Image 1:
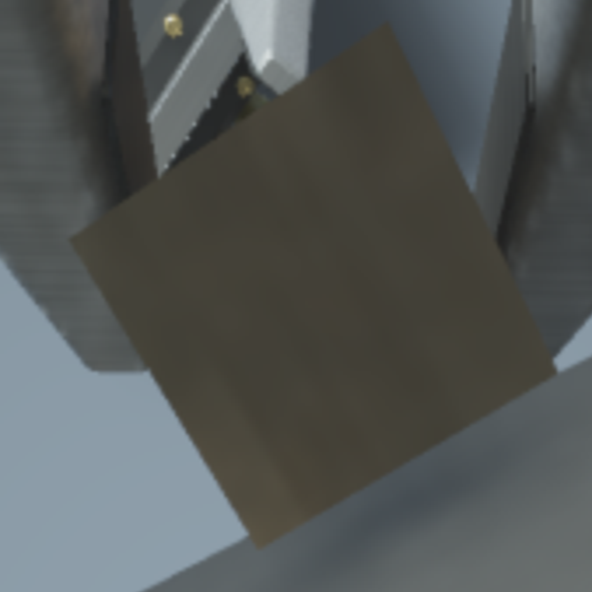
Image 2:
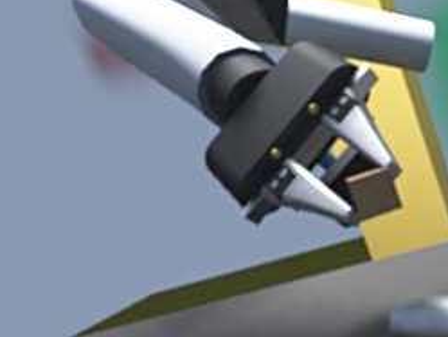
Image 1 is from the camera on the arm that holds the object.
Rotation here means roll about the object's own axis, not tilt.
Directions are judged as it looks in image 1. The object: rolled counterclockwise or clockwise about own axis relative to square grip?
Counterclockwise
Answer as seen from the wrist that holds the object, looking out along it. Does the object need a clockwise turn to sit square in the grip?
Yes
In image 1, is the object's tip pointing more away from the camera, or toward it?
Away
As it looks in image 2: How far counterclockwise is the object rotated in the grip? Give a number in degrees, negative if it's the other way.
-32
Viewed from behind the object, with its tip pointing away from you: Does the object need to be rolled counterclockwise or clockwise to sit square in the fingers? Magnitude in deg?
Clockwise, 32°
